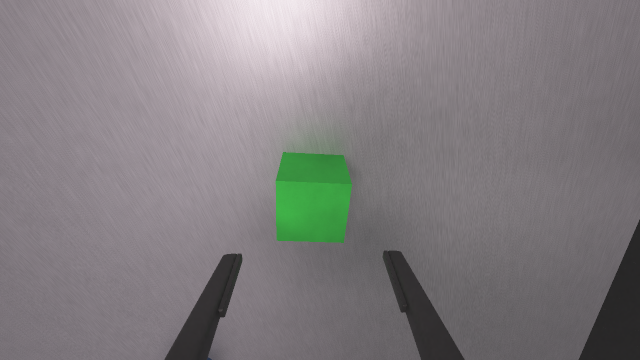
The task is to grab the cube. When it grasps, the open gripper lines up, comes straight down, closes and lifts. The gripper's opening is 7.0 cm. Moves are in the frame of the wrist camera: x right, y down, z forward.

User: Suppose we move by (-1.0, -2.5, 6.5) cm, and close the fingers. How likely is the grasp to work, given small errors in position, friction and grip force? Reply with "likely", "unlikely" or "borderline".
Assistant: likely

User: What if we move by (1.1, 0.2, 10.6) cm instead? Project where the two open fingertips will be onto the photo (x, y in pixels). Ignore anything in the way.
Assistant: (288, 223) and (366, 222)

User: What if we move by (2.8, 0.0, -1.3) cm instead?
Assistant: (296, 264) and (451, 261)
